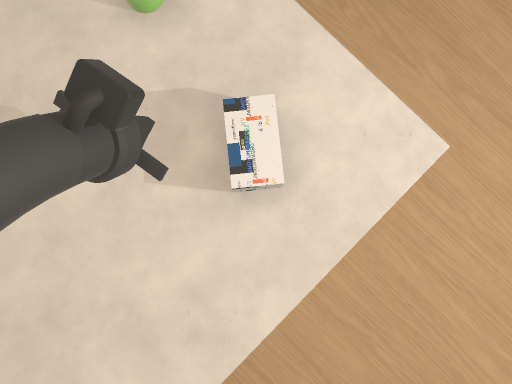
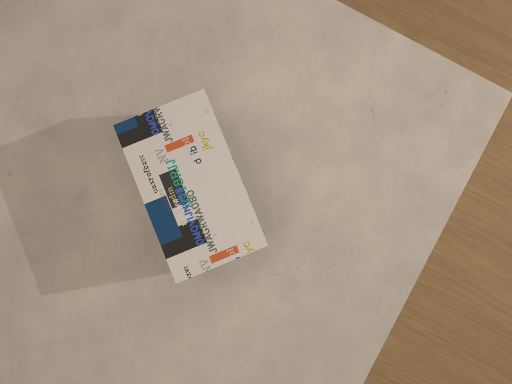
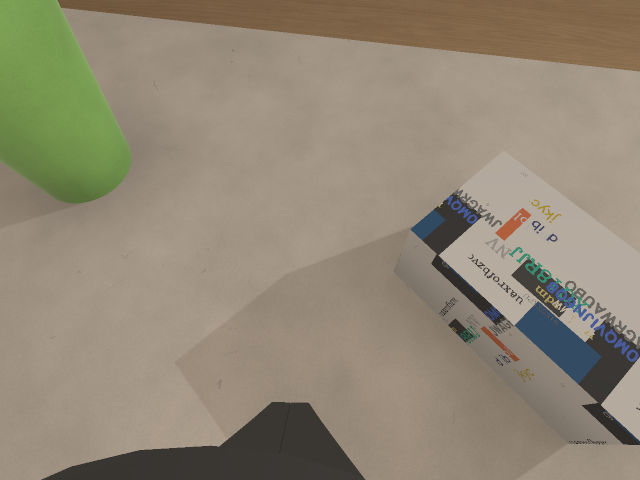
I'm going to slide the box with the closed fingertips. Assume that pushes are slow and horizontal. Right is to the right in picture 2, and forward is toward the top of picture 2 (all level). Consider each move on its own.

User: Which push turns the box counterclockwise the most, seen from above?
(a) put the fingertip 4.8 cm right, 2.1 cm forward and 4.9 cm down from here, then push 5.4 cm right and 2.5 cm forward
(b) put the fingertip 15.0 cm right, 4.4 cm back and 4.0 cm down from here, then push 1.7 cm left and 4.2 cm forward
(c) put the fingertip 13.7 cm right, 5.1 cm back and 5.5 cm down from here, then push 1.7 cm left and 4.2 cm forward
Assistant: (b)
